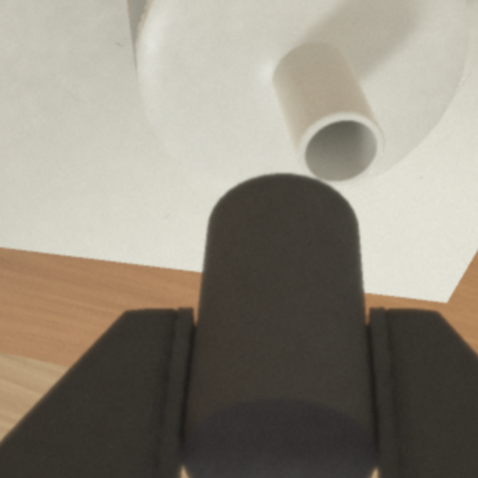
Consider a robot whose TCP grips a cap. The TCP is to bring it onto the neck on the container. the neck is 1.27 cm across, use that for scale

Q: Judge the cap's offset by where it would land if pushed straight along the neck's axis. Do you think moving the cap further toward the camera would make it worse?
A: Yes

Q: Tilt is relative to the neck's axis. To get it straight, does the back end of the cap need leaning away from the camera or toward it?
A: Away from the camera

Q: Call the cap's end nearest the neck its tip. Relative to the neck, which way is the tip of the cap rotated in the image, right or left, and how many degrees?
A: Right, 11 degrees

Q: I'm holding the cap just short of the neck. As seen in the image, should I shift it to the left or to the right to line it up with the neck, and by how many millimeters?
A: To the right, 10.1 mm
